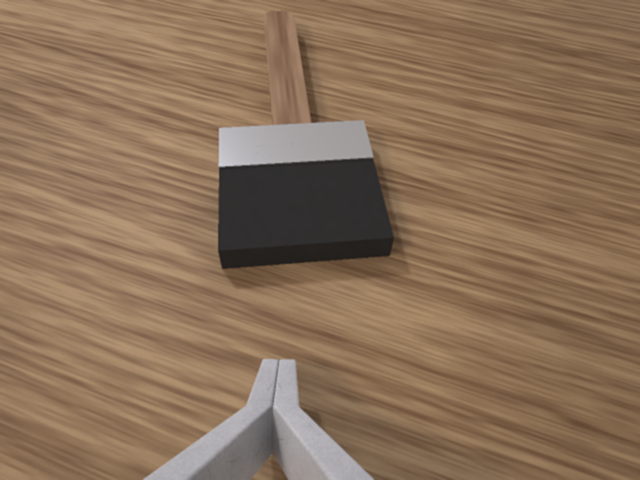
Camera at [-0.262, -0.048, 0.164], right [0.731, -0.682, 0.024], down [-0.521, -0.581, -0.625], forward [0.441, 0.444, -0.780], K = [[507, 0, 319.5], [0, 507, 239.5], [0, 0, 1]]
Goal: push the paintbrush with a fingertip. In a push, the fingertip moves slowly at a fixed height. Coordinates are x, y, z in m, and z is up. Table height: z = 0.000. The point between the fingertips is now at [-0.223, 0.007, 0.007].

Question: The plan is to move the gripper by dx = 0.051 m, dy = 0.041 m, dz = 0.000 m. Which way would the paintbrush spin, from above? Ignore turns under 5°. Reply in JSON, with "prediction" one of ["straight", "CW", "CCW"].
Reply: {"prediction": "straight"}

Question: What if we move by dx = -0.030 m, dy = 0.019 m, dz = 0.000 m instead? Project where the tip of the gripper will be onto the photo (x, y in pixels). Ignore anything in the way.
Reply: [165, 400]
